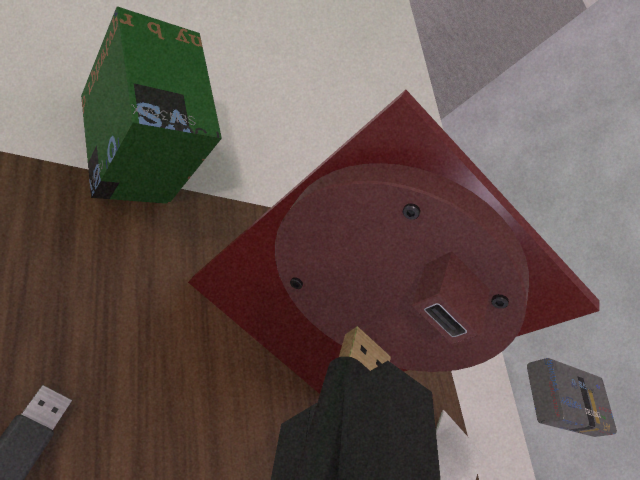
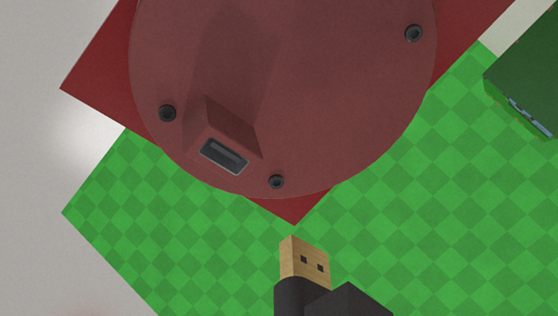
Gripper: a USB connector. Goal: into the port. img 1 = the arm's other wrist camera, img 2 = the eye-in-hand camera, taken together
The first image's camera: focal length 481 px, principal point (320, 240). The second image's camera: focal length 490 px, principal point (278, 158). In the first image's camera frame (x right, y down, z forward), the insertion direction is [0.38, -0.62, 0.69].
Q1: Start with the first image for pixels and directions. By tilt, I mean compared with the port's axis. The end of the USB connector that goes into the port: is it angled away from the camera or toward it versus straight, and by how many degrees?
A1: Away from the camera, 12.7°
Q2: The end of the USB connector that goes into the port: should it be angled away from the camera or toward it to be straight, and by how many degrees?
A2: Toward the camera, 12.7°
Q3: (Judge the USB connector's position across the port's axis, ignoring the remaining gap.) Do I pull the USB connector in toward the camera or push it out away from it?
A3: Push it out away from the camera, 10.5 mm.
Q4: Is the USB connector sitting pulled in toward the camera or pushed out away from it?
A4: Pulled in toward the camera, 10.5 mm.
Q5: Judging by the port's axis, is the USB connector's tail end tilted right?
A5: Yes
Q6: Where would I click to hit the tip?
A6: (368, 345)
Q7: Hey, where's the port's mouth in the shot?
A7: (445, 320)
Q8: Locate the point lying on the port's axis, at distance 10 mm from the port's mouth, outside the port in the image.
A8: (438, 347)
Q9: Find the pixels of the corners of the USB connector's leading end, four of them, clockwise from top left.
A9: (344, 334), (357, 325), (391, 356), (378, 364)
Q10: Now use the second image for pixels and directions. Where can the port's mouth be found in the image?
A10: (224, 156)
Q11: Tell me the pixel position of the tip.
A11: (303, 248)
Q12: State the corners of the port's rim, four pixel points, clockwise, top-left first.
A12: (210, 137), (248, 161), (236, 175), (198, 151)
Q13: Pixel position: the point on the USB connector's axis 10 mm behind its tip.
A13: (306, 284)
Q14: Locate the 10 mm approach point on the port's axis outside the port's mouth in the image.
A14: (227, 177)
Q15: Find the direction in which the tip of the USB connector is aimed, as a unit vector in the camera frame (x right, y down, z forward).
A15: [-0.03, -0.68, 0.73]
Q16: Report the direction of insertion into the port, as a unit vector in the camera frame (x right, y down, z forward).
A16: [-0.18, -0.51, 0.84]
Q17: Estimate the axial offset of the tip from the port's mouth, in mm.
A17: 25.2 mm
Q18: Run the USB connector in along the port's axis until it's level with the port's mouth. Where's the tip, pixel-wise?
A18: (283, 188)
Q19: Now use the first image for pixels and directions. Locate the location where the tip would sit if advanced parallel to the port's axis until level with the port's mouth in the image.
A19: (395, 277)
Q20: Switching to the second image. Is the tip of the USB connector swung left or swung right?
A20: It's swung right.
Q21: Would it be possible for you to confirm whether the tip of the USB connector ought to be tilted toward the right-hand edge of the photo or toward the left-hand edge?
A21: It ought to be tilted toward the left-hand edge.
